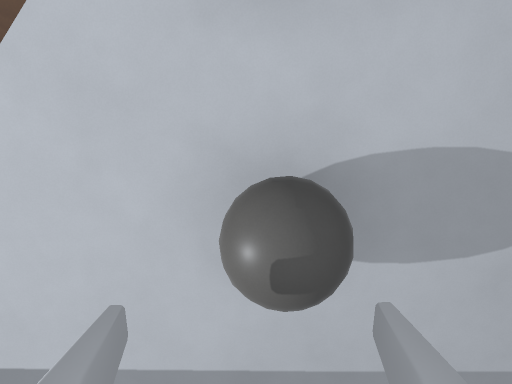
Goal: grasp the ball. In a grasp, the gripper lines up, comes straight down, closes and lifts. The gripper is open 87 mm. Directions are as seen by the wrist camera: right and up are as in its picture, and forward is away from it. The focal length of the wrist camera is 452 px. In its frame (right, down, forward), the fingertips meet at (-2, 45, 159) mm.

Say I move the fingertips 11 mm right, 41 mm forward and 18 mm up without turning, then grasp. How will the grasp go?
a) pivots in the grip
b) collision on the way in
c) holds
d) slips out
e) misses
c

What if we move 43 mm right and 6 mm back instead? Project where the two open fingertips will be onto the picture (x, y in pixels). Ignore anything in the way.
(250, 325) and (505, 322)

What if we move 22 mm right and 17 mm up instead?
(190, 271) and (437, 269)
